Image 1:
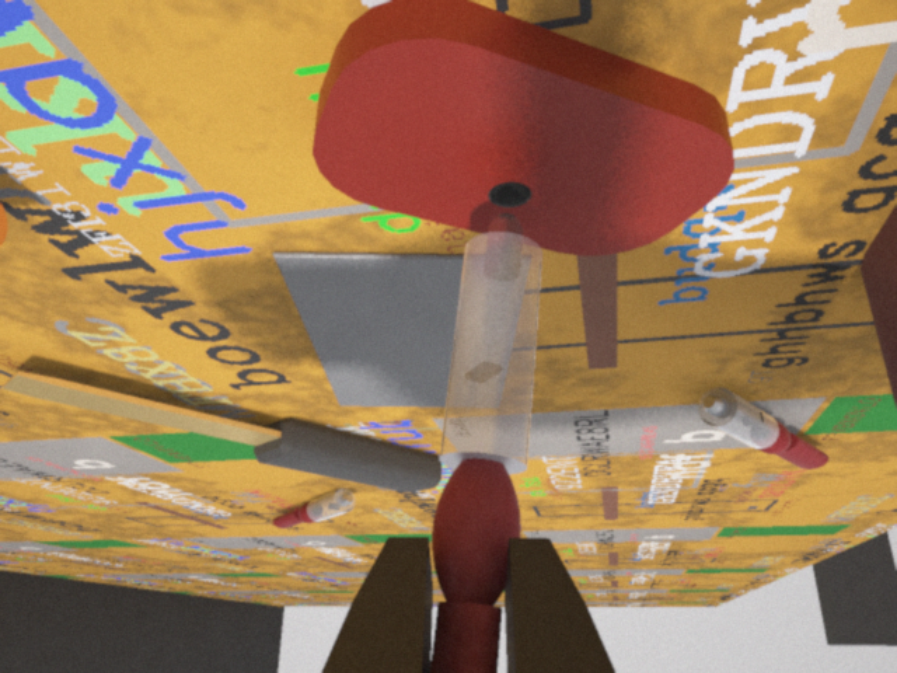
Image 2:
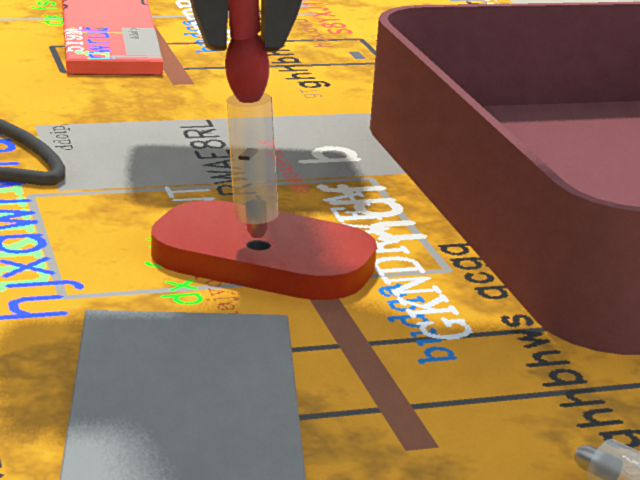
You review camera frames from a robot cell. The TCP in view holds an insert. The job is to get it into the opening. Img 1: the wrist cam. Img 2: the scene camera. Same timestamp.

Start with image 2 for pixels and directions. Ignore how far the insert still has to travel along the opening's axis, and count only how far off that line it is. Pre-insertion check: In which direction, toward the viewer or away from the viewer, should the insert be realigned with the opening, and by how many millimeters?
Away from the viewer, 1.4 mm
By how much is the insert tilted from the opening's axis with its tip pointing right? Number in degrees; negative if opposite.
5.9
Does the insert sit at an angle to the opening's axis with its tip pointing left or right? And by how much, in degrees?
Right, 5.9°
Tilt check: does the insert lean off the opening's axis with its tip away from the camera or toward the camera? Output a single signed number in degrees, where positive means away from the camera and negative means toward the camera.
0.7
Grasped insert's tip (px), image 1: [506, 219]
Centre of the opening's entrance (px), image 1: [509, 195]
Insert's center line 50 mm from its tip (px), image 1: [468, 609]
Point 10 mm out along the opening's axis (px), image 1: [511, 258]
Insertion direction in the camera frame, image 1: [0.01, -0.91, 0.41]
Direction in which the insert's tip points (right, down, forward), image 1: [0.11, -0.91, 0.40]
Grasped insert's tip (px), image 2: [257, 235]
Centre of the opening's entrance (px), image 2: [258, 245]
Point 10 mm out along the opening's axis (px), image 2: [260, 206]
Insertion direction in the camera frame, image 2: [-0.06, 0.91, 0.40]
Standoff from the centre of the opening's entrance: 3.1 mm
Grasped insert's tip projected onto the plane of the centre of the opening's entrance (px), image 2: [256, 247]
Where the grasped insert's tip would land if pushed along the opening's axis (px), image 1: [506, 200]
